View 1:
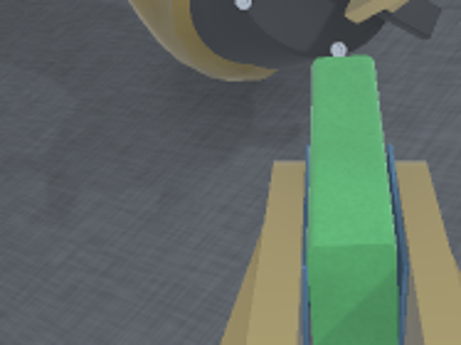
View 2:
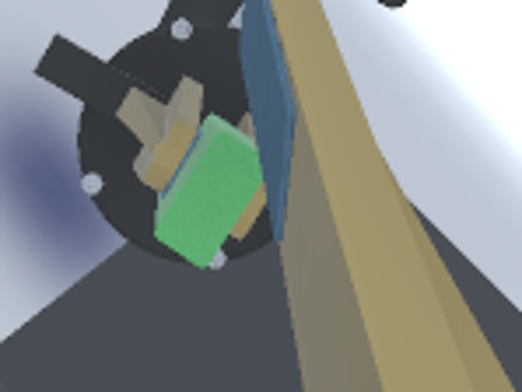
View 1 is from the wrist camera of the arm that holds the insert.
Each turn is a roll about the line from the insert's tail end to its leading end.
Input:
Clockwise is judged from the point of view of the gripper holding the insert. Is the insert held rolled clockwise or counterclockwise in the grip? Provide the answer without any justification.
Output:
Counterclockwise
